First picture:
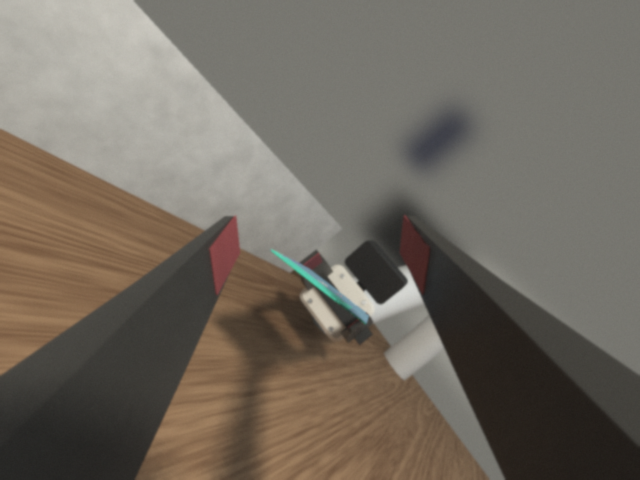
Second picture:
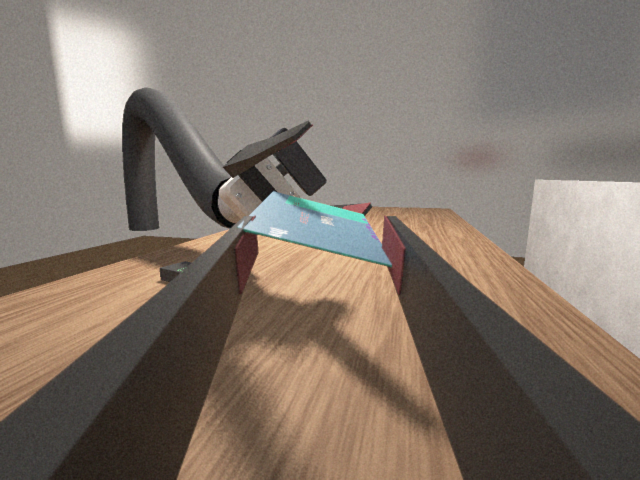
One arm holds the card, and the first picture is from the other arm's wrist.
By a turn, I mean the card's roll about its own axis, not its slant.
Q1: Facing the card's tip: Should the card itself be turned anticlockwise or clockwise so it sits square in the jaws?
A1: Clockwise

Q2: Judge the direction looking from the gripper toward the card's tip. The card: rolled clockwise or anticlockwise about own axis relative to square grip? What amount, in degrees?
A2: Clockwise, 14.5 degrees

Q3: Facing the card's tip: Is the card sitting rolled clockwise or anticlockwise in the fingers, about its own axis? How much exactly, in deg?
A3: Anticlockwise, 14.5 degrees
